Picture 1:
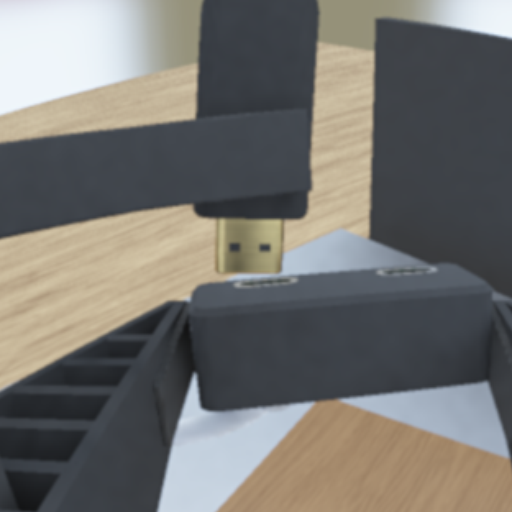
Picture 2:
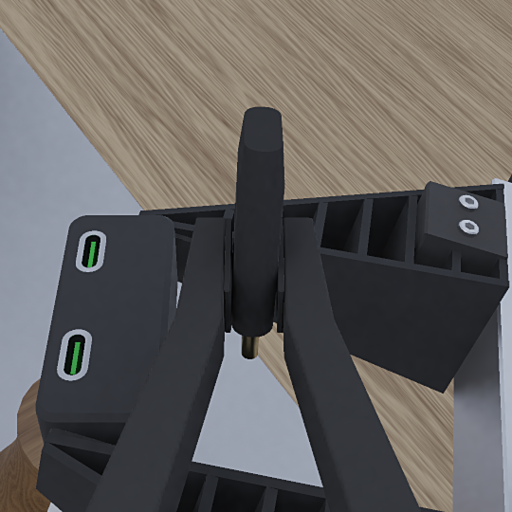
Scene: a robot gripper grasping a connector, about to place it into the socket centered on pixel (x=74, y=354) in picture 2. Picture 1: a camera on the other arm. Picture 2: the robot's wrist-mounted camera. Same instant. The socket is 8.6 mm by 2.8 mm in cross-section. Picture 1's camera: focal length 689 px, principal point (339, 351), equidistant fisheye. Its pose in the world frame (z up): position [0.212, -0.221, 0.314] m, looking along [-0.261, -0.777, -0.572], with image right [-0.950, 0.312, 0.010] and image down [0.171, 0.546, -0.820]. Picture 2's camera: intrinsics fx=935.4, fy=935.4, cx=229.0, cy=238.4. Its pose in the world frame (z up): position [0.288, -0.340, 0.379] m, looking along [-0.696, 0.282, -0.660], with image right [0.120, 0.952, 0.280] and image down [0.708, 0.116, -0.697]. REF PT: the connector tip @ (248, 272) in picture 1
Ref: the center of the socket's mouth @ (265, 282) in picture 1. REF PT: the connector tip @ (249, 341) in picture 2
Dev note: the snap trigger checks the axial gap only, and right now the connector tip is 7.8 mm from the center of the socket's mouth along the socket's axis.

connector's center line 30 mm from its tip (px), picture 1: (259, 24)
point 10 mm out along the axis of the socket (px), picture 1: (261, 222)
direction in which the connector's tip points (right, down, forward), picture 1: [-0.06, 0.94, 0.34]
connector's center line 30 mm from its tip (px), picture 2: (260, 178)
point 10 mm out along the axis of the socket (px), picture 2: (67, 313)
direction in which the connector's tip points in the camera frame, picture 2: [-0.03, 0.79, 0.61]
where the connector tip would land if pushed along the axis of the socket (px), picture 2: (248, 373)
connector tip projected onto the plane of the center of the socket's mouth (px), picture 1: (253, 332)

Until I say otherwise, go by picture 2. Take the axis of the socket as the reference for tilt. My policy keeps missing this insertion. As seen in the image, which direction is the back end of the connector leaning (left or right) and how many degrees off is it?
Right, 3 degrees

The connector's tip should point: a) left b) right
b

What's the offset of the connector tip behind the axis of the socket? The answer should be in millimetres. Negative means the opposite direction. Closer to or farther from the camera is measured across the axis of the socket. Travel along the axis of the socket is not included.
-7.3

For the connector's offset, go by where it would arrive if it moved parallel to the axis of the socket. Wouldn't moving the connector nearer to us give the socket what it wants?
No

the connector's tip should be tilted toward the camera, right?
no

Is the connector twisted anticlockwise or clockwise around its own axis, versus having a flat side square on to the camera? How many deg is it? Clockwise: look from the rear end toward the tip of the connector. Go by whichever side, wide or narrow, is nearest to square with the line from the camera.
anticlockwise, 3°
